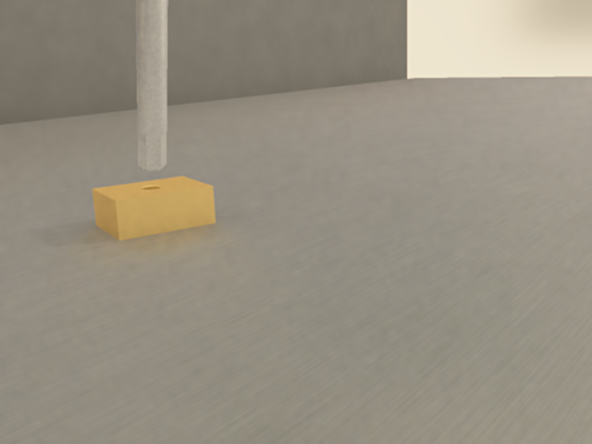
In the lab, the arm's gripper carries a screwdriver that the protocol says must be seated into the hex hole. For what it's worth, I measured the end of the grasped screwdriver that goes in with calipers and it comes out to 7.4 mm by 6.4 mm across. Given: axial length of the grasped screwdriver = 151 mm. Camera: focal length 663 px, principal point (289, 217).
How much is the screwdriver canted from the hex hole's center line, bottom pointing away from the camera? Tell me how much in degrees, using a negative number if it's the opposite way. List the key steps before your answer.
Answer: If it were straight, the screwdriver would be seen about 81° from end-on
It's seen about 67° from end-on
Its rear end leans 81 - 67 = 14° towards the camera, so its bottom points away from the camera
So: +14
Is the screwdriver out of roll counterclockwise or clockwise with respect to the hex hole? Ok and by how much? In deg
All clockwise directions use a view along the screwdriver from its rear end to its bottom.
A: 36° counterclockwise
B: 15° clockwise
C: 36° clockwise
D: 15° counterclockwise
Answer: B
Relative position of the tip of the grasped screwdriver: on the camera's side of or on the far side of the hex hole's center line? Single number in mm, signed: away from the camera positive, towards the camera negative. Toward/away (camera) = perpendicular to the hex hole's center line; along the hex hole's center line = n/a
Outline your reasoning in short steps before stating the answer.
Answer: Bottom at (152, 166), hex hole at (150, 187)
Gap along the axis ≈ 20.5 mm
Pushed straight in, it lands at (159, 241)
Its miss has a component of 52.5 px towards the camera
Scale that way ≈ 0.67 px/mm
Offset = 52.5 / 0.67 = 78.4 mm
So: -78.4
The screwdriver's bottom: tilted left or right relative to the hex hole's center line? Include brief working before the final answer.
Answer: Bottom at (152, 166)
30 mm back along its center line: (151, 52)
If it were straight, that would be at (141, 49)
The difference has a component of 9.6 px right
At about 4.11 px/mm, that's 9.6 / 4.11 = 2.3 mm
Its rear end leans asin(2.3 / 30) = 4° that way, so its bottom points left
So: left
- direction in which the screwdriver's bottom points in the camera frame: [-0.09, 0.89, 0.45]
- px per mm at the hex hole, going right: 2.7
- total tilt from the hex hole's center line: 15°
